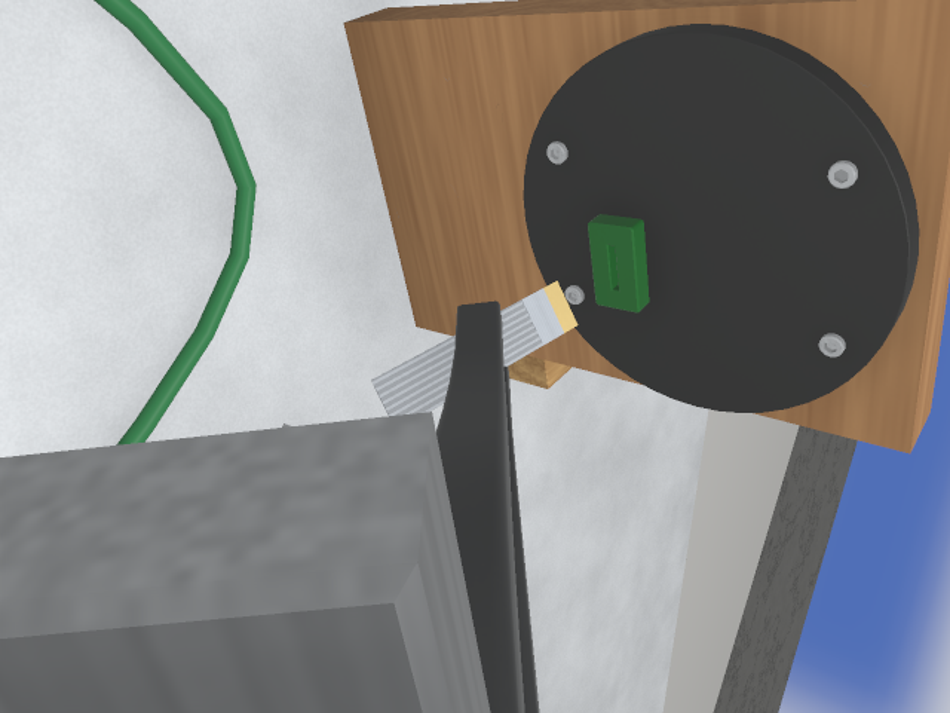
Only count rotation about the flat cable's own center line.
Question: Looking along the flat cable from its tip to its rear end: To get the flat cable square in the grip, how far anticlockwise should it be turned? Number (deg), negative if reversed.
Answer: 29
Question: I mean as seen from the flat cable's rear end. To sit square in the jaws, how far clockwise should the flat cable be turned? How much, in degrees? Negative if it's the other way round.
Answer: 29
